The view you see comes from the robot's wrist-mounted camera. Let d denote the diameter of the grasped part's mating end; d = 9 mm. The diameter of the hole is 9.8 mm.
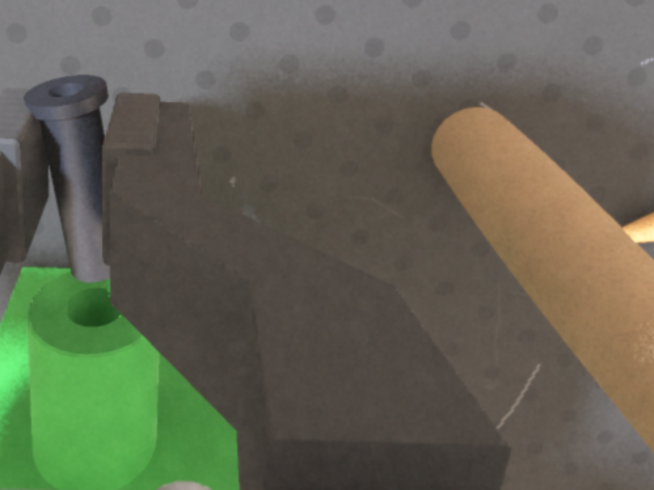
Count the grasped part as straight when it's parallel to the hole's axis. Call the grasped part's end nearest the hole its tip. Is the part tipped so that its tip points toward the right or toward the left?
Its tip points toward the right.

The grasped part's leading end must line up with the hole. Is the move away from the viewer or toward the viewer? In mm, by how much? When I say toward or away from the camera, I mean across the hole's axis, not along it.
2.6 mm away
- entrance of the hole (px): x=94, y=306
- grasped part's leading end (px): x=98, y=264
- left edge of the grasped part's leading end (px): x=70, y=269
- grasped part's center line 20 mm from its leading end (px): x=77, y=152
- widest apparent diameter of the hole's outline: 59 px
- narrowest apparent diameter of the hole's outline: 39 px
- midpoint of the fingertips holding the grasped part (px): x=82, y=146
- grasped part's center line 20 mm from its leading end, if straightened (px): x=98, y=151
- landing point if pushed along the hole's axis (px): x=98, y=317
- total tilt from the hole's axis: 9 degrees
